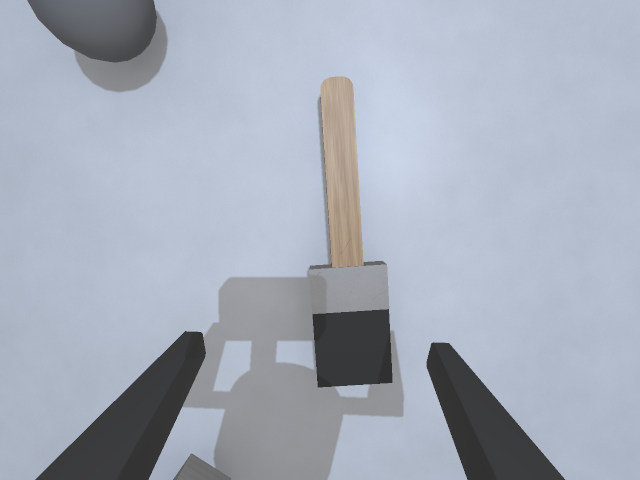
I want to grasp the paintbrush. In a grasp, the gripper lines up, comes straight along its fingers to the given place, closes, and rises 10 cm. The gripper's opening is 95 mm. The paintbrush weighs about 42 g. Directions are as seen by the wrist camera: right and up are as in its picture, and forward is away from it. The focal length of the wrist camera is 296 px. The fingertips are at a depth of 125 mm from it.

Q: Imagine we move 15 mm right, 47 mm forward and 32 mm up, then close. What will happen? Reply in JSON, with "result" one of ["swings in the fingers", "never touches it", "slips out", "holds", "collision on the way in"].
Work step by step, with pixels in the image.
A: Open fingertips: (261, 260) and (424, 267)
Their height above the table: 8 mm
Way in: clear.
The fingers overlap it by 8 mm from their tips.
Width at the pads: 45 mm
Once gripped, the pads press on it head-on.
Weight: about 42 g
Center of mass: (347, 265)
The pads can hold that.
Answer: {"result": "holds"}
